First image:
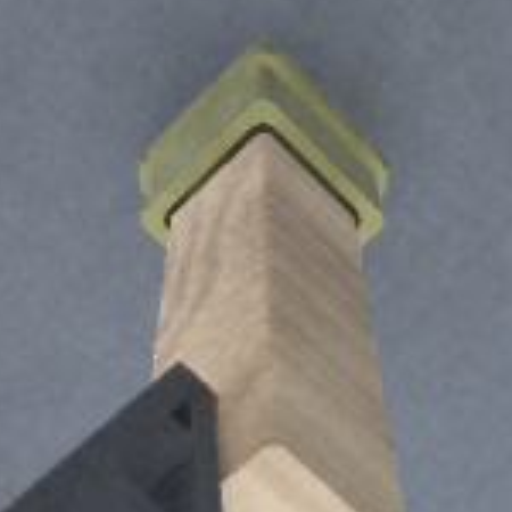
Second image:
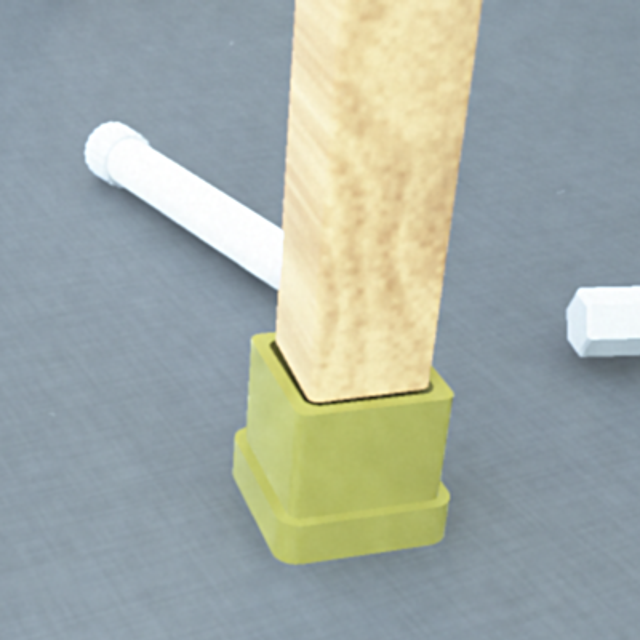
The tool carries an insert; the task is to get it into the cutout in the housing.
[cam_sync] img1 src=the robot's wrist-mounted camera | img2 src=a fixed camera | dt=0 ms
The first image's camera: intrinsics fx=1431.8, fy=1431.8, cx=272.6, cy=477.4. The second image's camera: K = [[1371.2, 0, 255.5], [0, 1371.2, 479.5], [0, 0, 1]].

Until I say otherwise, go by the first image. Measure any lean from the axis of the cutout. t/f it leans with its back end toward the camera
false

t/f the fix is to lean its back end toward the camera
true
